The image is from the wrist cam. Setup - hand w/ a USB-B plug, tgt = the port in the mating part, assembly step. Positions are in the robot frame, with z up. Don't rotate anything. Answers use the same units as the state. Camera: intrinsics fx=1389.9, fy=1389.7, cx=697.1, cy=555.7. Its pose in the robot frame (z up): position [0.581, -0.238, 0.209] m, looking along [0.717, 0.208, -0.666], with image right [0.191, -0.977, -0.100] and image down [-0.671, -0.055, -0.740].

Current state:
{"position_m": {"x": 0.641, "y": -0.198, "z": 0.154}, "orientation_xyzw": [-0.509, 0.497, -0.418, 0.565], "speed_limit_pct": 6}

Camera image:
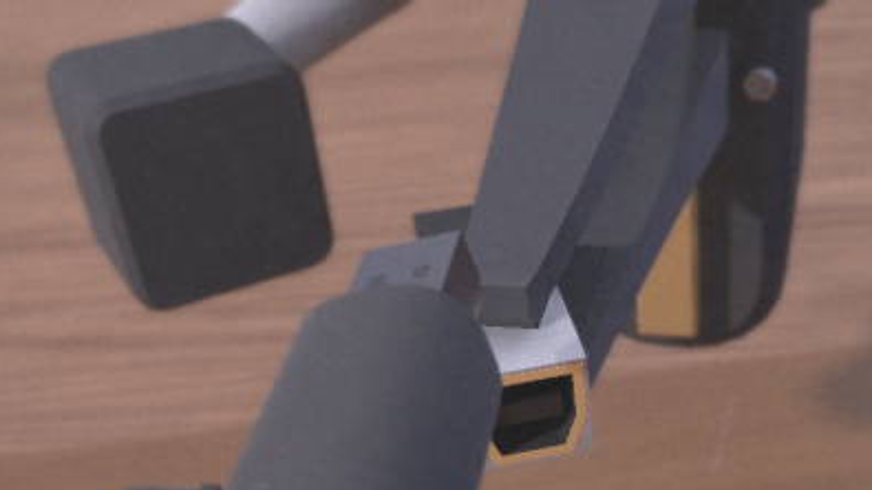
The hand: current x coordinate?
0.641
